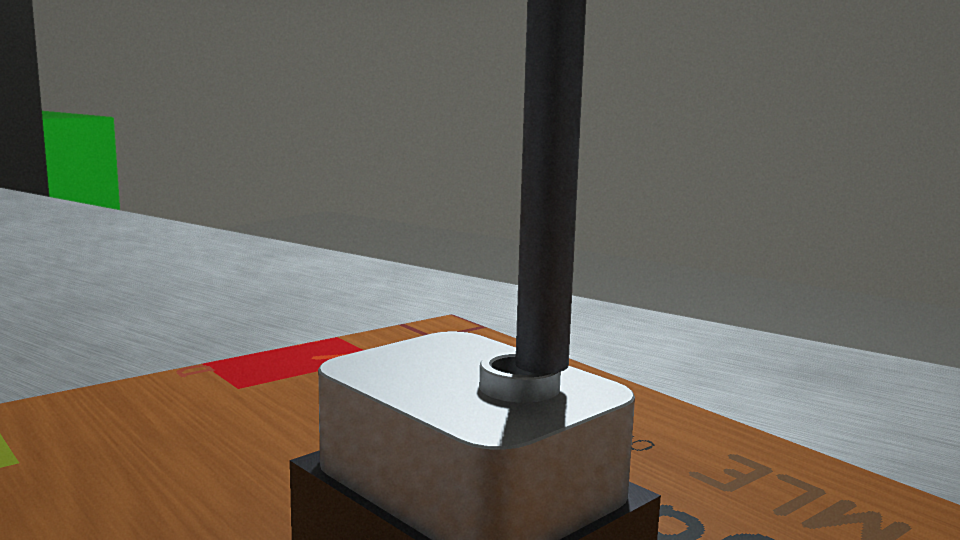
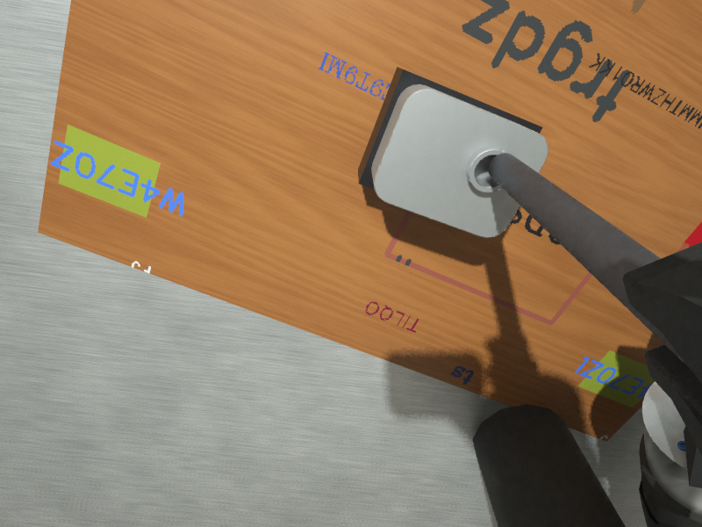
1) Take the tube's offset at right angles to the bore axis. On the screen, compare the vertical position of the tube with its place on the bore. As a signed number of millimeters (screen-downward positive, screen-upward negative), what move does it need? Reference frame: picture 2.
+1.9 mm

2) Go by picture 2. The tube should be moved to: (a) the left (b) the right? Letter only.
a
